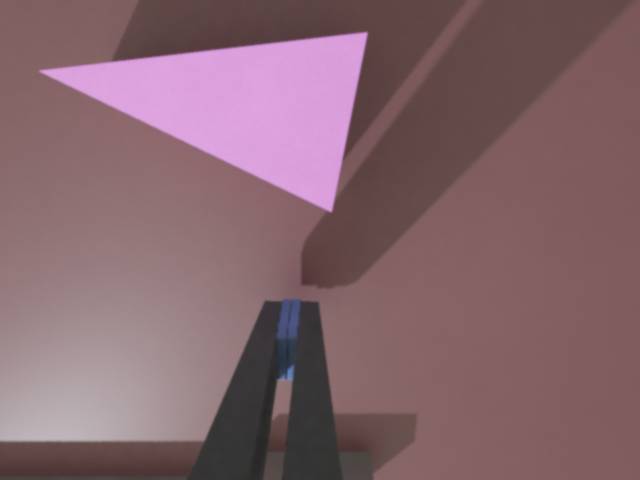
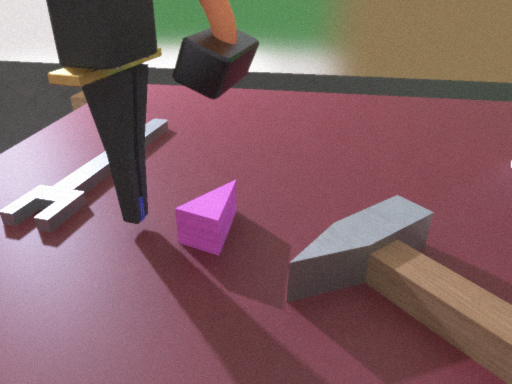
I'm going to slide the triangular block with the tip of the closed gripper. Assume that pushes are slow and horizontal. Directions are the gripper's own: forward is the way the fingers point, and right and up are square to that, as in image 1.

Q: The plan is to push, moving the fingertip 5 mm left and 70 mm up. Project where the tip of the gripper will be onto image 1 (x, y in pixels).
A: (265, 53)

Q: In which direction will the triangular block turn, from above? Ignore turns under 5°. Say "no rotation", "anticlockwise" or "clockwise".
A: anticlockwise

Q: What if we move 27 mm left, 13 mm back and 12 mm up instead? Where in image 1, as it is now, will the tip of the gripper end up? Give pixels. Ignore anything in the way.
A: (180, 302)
